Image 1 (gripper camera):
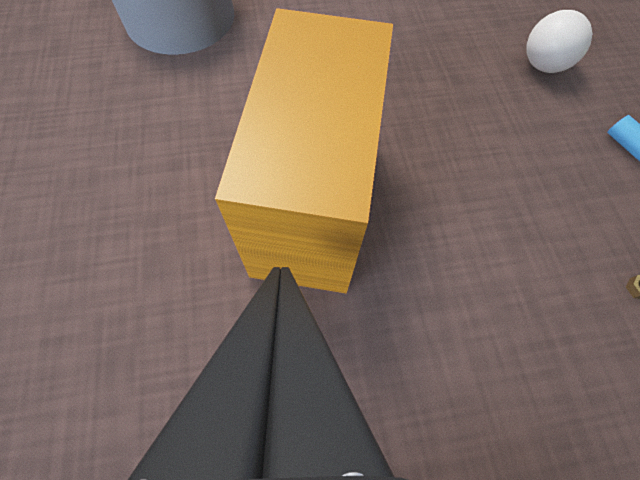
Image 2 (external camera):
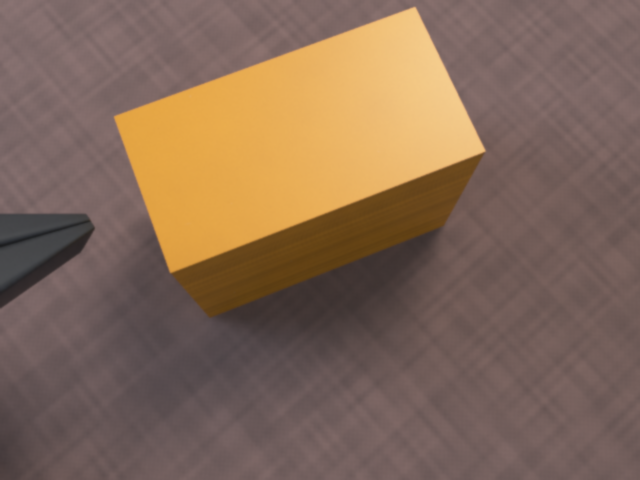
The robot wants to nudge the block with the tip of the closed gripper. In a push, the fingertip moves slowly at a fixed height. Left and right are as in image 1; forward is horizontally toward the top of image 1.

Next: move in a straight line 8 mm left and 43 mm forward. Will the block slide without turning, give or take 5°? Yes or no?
No
